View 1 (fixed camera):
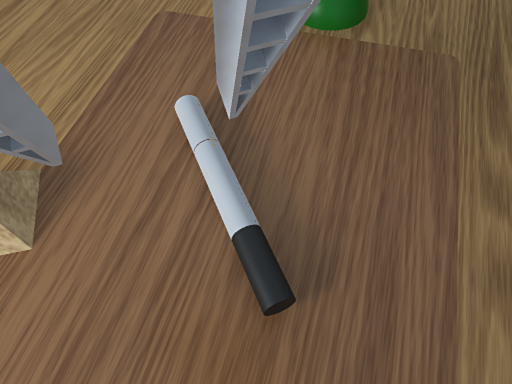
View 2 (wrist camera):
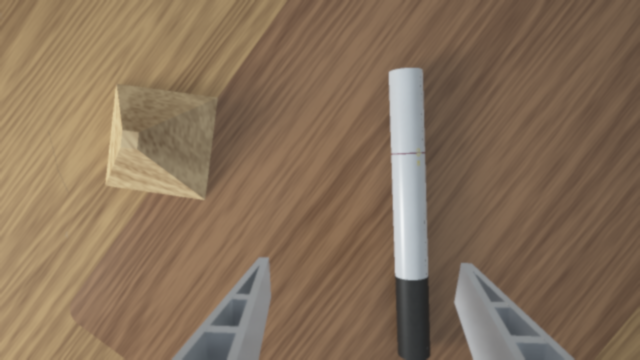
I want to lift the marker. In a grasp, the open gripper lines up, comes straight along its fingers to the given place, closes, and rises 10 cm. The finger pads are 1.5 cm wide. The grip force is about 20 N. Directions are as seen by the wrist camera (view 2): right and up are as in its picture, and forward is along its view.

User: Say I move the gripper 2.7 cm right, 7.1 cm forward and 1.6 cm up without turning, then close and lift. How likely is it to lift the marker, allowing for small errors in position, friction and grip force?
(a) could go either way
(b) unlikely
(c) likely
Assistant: c

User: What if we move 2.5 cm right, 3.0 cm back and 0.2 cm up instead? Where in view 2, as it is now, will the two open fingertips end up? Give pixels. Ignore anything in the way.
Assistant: (355, 297) and (600, 304)

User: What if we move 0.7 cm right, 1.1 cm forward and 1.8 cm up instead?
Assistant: (294, 219) and (467, 223)

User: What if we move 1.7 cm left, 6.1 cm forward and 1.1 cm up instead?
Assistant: (250, 224) and (378, 227)

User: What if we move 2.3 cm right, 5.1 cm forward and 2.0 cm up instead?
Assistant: (334, 205) and (470, 208)

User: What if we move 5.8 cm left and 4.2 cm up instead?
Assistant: (91, 147) and (276, 150)

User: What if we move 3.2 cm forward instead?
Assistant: (279, 258) and (430, 262)

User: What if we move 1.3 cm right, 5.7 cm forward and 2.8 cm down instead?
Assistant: (313, 309) and (444, 313)
